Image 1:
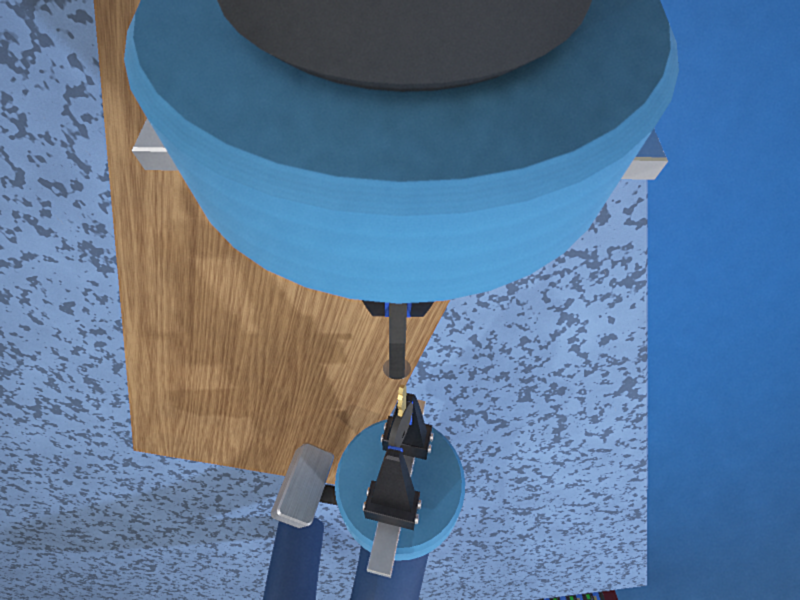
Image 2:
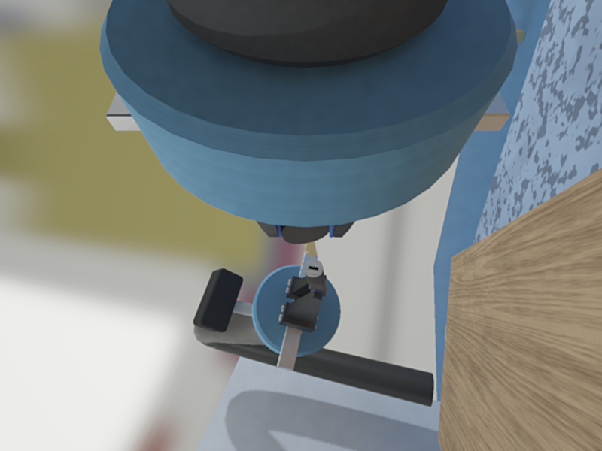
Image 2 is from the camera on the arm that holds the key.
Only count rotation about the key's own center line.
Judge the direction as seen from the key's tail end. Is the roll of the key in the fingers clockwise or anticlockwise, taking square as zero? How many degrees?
Anticlockwise, 10°
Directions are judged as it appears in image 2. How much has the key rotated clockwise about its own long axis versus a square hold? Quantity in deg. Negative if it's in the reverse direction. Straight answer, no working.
-10
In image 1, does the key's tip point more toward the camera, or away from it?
Toward
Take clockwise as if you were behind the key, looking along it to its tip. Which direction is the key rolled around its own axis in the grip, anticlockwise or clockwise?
Anticlockwise
